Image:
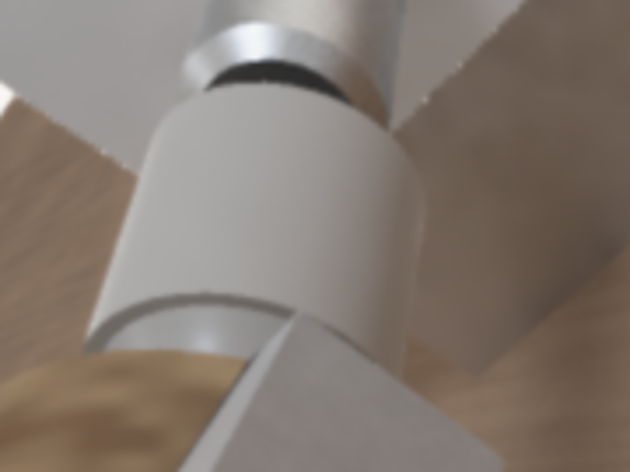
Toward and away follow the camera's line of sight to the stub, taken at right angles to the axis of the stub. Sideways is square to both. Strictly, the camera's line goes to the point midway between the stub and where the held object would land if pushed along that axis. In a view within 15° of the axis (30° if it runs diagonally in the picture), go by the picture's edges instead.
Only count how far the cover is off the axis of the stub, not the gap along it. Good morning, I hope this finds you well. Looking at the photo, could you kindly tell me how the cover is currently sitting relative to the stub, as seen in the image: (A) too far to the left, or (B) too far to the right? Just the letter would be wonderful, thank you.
B
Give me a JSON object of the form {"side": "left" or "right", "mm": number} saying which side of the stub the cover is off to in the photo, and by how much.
{"side": "right", "mm": 1.7}
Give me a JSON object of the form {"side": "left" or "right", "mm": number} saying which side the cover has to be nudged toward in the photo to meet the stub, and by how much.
{"side": "left", "mm": 1.7}
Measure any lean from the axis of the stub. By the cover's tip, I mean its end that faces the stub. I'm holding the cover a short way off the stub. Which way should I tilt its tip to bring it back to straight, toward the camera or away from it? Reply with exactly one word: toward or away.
away
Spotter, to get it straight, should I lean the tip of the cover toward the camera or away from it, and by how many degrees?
Away from the camera, 10.9°
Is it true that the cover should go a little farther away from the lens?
No
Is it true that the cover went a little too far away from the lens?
Yes
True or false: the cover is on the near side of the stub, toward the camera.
False
